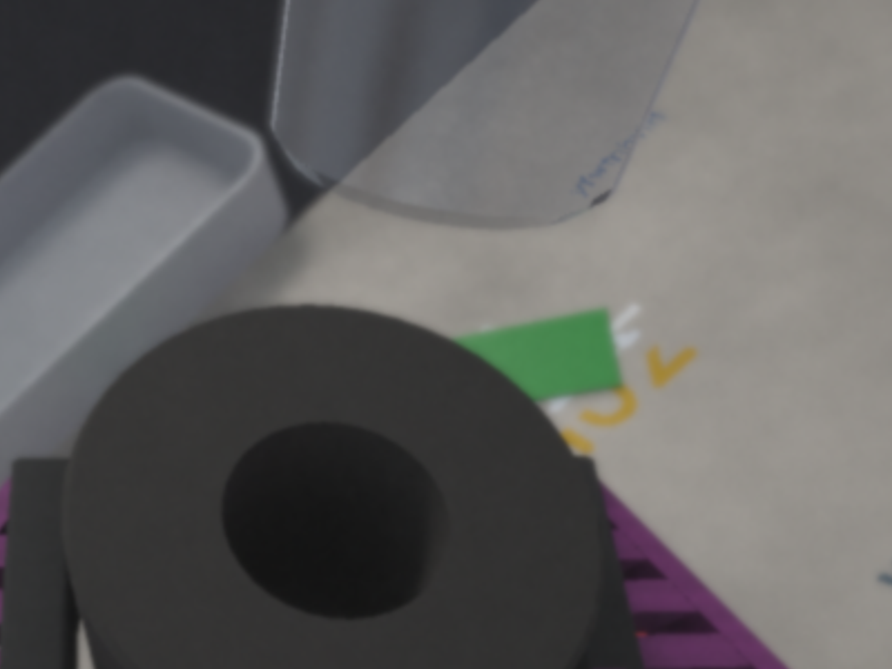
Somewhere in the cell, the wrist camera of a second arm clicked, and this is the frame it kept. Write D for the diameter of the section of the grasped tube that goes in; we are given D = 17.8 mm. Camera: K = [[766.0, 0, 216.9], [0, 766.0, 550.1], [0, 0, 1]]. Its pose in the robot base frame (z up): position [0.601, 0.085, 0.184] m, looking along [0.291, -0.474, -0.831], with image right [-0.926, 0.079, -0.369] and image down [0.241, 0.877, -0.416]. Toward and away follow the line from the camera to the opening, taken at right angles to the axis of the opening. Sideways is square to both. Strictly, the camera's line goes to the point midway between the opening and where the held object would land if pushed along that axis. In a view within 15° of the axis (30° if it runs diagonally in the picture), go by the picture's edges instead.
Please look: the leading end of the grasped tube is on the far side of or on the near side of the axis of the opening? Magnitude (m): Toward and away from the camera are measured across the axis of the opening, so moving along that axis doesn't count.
0.0042 m to the far side

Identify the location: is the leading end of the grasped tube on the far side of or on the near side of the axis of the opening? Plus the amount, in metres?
0.0042 m to the far side

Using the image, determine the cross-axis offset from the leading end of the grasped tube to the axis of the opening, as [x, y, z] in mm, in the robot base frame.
[0.5, 4.4, 0.2]

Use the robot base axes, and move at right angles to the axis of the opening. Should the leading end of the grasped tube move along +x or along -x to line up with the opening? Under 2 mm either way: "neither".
neither

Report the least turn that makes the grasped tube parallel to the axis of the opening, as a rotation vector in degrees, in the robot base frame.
[-13, 3, -6]

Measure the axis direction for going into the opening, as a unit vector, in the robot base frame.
[0.42, 0.00, -0.91]

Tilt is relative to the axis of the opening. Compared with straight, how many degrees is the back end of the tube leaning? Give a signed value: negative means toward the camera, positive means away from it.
+15°

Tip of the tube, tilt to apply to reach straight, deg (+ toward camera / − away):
-15°

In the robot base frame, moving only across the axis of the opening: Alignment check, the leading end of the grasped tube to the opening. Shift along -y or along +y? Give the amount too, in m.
0.0044 m +y
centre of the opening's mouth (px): (336, 513)
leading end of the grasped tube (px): (437, 163)
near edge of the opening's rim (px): (302, 611)
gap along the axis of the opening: 0.0281 m
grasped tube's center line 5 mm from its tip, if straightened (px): (470, 64)
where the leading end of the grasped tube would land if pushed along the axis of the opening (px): (334, 469)
